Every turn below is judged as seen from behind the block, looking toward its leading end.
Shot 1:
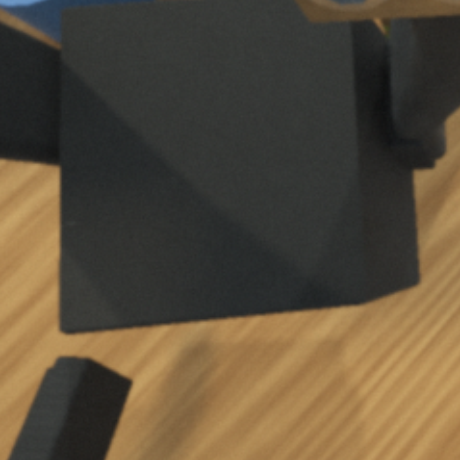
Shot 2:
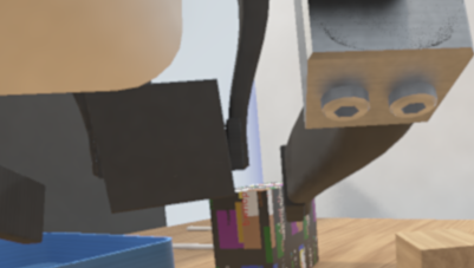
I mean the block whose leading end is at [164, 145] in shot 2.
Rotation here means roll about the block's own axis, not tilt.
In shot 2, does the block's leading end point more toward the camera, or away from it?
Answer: Toward

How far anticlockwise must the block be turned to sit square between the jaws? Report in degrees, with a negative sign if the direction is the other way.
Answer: 4.0

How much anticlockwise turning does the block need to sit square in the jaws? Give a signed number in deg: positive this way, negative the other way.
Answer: 4.0
